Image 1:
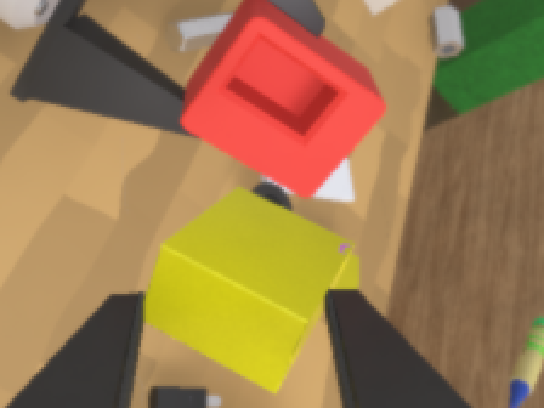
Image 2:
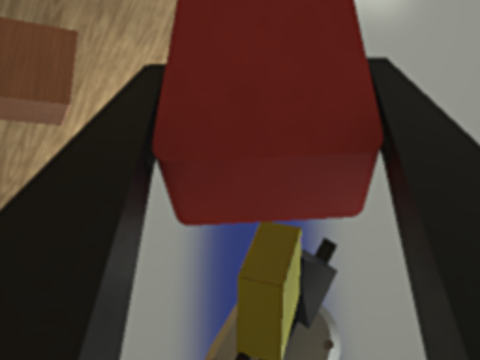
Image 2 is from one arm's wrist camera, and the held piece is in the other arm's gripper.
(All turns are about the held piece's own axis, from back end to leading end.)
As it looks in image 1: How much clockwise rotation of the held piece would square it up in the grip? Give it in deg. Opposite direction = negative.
-20
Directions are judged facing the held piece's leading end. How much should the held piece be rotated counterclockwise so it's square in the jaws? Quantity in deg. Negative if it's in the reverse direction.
-20
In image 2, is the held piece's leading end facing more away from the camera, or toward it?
Toward
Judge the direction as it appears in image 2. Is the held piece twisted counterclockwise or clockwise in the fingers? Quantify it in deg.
20 deg counterclockwise
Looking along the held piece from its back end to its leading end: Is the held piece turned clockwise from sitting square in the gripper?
Yes
